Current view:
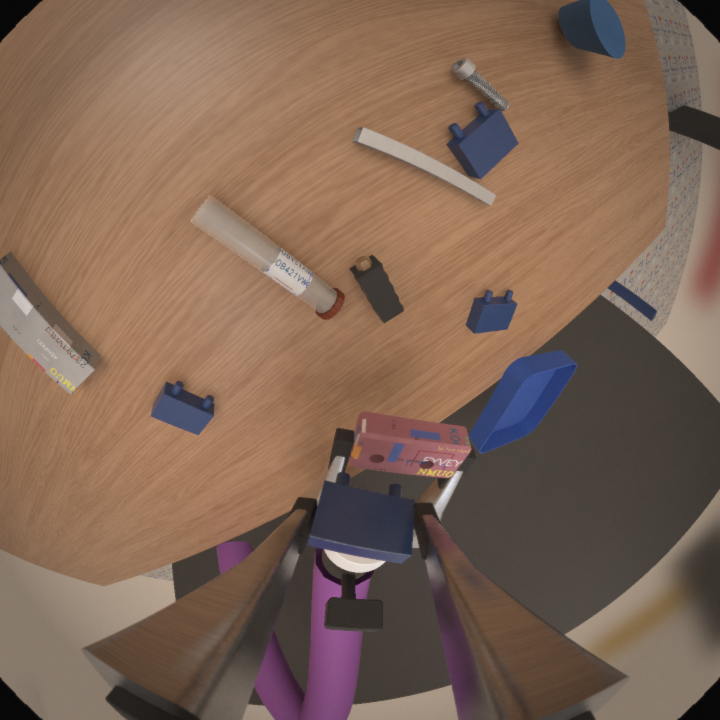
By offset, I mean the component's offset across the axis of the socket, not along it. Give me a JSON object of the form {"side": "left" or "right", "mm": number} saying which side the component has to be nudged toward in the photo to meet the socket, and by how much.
{"side": "right", "mm": 17}
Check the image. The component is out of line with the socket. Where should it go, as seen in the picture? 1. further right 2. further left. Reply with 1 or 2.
1
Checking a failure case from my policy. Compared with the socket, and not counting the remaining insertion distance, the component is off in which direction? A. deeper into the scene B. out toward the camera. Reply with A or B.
A
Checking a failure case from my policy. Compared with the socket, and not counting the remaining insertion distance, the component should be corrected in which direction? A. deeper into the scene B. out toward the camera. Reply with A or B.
B
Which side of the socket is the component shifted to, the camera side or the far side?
The far side, 4 mm.
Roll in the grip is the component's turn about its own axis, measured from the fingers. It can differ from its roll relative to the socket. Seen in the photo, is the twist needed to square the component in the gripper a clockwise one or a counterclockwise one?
It's a counterclockwise twist.
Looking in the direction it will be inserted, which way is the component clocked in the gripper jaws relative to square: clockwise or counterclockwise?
Clockwise
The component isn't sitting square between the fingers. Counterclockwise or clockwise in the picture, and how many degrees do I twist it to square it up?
Counterclockwise, 11.1°
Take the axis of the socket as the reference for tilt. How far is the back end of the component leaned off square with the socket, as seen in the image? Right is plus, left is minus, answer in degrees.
-5.3°
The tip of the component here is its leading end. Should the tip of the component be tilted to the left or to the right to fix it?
The tip should be tilted to the left.
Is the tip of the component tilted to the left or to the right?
The tip is tilted to the right.
